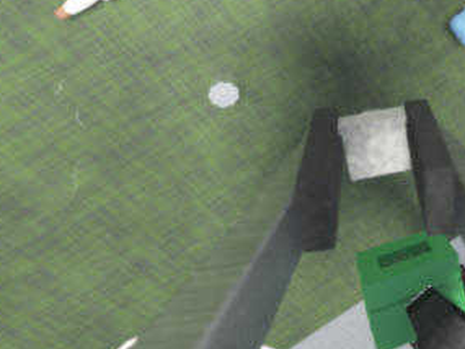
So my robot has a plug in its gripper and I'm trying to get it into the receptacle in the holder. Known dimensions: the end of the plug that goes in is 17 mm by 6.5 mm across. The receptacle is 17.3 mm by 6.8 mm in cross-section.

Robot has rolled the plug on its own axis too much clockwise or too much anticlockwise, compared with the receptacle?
clockwise
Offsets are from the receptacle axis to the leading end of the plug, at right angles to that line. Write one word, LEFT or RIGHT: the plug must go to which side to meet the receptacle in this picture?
RIGHT
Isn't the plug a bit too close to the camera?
Yes
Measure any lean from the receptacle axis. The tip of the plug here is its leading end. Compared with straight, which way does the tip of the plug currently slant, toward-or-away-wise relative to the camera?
Away from the camera
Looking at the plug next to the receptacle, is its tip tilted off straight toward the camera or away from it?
Its tip is tilted off away from the camera.
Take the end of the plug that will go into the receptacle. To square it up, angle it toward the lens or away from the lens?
Toward the lens
